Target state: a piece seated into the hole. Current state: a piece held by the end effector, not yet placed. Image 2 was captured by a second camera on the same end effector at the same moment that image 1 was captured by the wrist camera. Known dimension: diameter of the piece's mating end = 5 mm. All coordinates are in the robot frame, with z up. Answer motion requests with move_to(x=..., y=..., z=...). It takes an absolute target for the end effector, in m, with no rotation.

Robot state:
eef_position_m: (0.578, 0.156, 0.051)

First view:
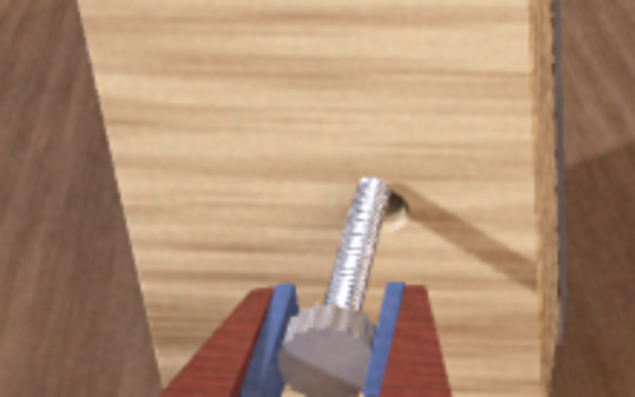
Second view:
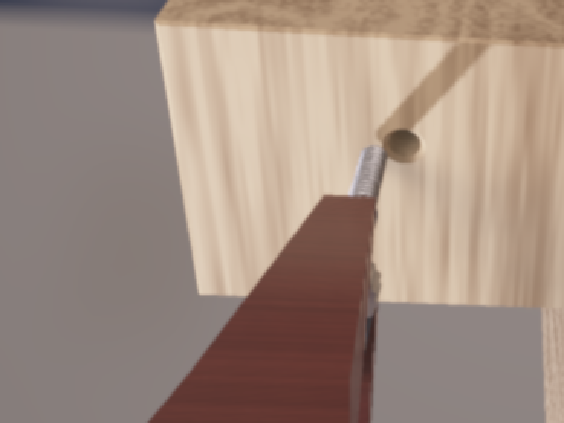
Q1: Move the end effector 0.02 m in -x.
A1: move_to(x=0.558, y=0.156, z=0.051)
